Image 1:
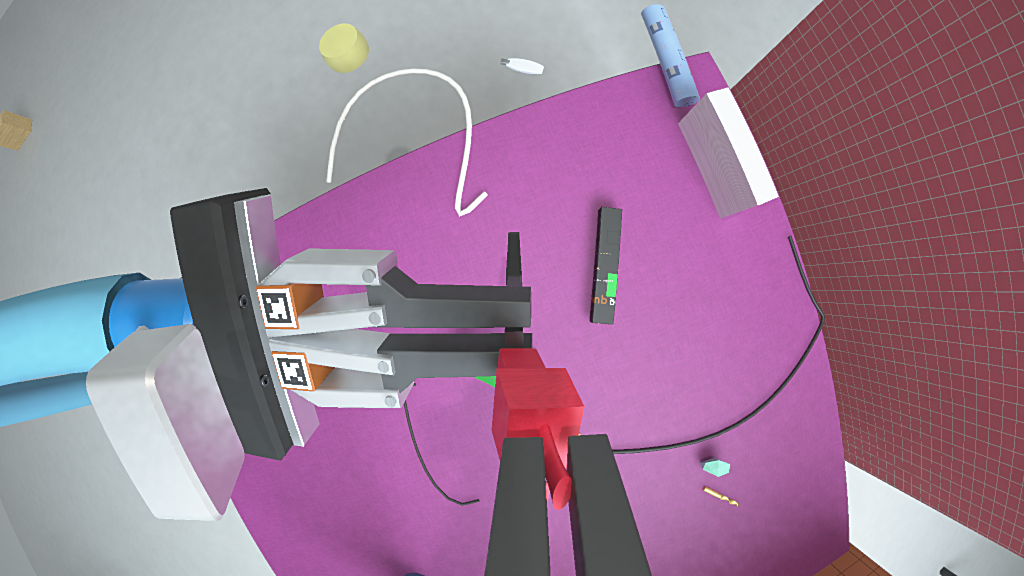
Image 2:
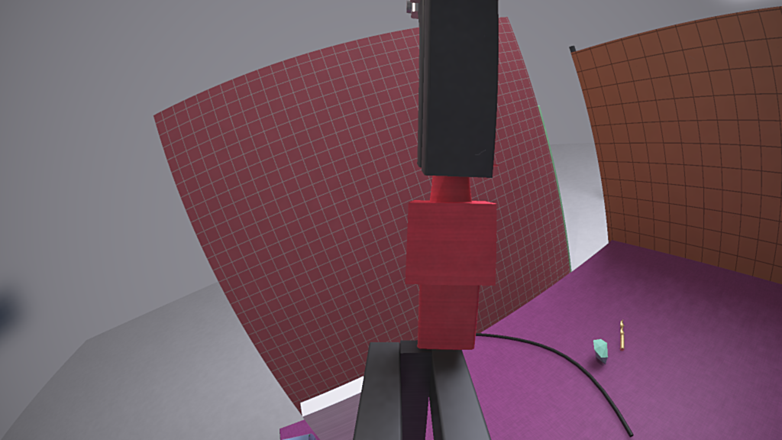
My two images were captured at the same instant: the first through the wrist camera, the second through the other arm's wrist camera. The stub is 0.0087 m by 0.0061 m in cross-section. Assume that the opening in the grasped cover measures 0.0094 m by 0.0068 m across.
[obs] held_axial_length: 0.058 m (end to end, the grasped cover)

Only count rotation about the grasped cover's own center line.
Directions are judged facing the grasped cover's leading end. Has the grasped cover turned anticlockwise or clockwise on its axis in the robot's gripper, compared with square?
anticlockwise
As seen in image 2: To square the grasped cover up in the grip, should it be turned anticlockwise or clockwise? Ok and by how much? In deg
7.5° anticlockwise
